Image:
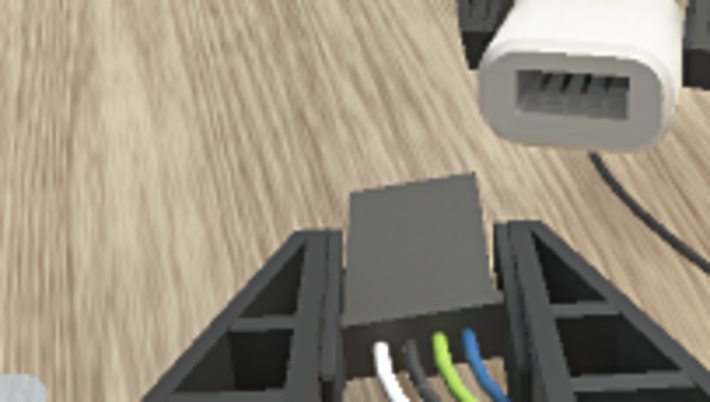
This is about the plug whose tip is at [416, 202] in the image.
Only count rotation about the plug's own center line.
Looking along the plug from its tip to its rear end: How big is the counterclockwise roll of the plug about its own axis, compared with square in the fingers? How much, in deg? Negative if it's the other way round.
-7.4

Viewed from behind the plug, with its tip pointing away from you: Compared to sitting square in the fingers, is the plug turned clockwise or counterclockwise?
Counterclockwise
